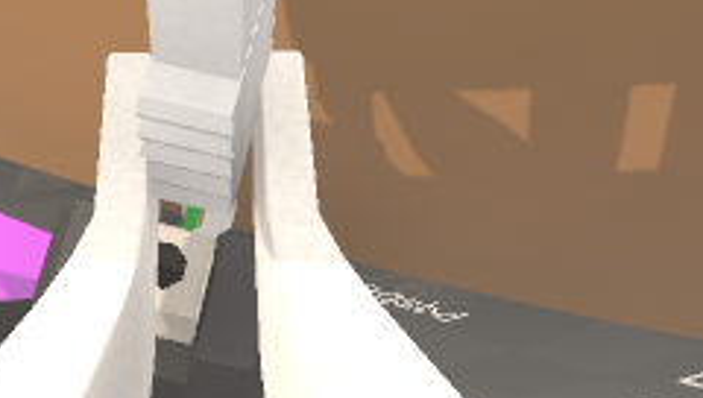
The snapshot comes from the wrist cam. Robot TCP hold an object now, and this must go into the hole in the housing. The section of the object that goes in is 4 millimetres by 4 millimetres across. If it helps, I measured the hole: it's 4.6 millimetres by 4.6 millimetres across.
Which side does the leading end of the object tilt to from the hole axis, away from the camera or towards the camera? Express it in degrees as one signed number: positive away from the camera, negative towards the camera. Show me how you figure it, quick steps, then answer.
Leading end at (209, 214)
30 mm back along its center line: (209, 44)
If it were straight, that would be at (231, 30)
The difference has a component of 15.1 px towards the camera
At about 13.45 px/mm, that's 15.1 / 13.45 = 1.1 mm
Its rear end leans asin(1.1 / 30) = 2° that way, so its leading end points away from the camera
So: 2
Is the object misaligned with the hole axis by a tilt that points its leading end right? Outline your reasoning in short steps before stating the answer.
Leading end at (209, 214)
30 mm back along its center line: (209, 44)
If it were straight, that would be at (231, 30)
The difference has a component of 21.1 px left
At about 15.83 px/mm, that's 21.1 / 15.83 = 1.3 mm
Its rear end leans asin(1.3 / 30) = 2° that way, so its leading end points right
So: Yes
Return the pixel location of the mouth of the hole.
(160, 264)
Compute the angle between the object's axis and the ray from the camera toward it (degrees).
21°
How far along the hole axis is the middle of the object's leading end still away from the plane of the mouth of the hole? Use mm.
12.1 mm
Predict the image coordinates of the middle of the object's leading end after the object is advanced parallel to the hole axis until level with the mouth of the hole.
(203, 265)
